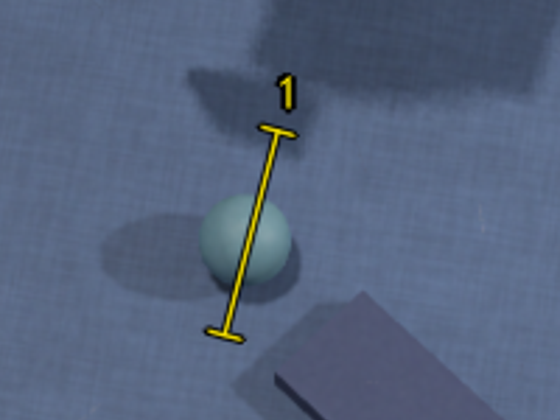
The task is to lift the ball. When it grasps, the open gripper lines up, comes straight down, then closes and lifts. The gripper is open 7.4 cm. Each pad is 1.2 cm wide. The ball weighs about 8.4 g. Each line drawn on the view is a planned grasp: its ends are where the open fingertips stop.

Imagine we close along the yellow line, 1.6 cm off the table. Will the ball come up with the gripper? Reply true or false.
true
